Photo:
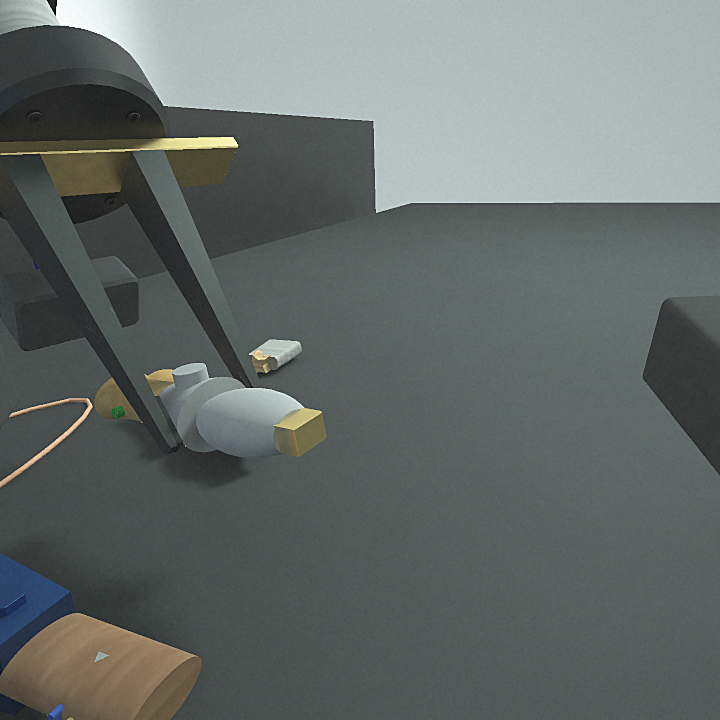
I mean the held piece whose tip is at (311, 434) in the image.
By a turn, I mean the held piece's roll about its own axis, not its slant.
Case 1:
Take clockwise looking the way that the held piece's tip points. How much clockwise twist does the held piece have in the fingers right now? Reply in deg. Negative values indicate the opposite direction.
+5
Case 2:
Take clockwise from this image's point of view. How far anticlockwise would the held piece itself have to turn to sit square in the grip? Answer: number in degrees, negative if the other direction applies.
-5
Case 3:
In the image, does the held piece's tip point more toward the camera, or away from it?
Toward
